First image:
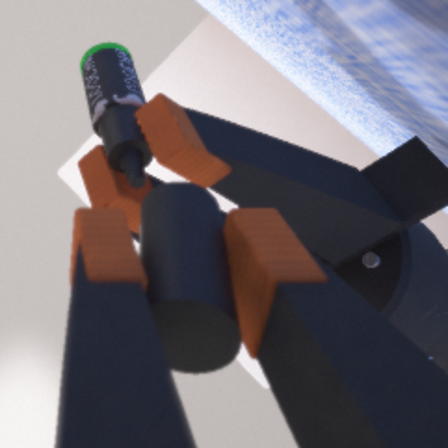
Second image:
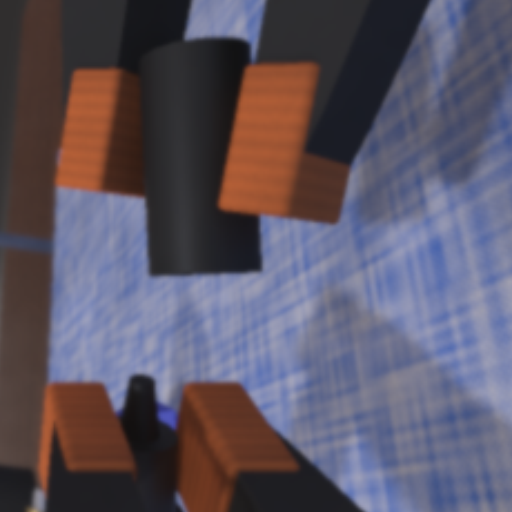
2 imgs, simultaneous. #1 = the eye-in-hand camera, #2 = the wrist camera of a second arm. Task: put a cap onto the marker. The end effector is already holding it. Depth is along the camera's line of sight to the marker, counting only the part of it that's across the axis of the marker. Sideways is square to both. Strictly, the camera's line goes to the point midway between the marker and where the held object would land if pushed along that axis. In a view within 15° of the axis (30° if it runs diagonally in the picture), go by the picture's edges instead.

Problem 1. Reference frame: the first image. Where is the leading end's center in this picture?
(180, 212)

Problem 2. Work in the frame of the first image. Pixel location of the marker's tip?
(137, 182)

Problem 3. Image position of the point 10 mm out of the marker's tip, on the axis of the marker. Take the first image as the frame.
(145, 212)

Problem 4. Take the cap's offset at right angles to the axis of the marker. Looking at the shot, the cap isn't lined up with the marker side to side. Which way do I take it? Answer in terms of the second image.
Left

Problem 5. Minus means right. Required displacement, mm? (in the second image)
8 mm

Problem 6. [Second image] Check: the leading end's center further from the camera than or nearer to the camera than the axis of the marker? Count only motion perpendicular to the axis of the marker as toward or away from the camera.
Further

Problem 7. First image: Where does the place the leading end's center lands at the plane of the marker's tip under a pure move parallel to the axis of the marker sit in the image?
(162, 159)

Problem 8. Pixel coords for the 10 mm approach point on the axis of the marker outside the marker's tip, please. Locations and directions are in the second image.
(145, 323)

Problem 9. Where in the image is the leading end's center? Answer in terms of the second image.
(204, 274)

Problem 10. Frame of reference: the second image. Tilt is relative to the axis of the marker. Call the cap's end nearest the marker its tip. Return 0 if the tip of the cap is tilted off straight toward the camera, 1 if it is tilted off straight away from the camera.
0

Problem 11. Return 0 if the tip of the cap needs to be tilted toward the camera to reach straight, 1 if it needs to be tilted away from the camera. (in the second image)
1

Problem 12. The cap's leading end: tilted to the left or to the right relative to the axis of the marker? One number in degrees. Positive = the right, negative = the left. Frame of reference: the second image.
6

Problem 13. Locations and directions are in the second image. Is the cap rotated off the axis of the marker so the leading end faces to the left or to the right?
Right

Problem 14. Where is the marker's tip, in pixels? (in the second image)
(142, 379)

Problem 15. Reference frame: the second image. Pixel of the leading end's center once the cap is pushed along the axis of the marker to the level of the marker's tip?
(195, 374)

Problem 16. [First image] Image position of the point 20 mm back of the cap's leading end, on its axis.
(183, 273)

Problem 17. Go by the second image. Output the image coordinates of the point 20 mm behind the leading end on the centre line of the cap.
(198, 152)

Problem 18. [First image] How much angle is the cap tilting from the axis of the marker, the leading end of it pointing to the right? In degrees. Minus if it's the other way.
9

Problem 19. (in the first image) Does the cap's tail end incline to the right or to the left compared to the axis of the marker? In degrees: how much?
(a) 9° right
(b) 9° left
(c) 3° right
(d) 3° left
b

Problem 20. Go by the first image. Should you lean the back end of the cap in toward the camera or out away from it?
away

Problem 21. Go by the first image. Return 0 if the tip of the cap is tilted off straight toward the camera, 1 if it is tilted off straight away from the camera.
1
